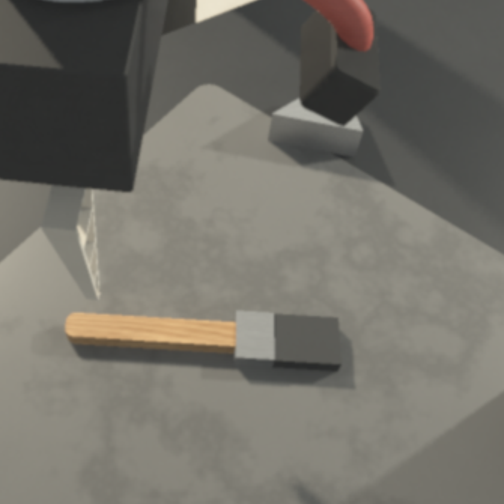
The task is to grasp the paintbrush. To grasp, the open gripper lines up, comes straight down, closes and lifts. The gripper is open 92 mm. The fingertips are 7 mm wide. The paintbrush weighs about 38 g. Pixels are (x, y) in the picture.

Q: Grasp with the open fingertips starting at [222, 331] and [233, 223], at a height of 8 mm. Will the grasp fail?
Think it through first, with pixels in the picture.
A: Way in: a finger hits the paintbrush at [227, 329].
Answer: Yes
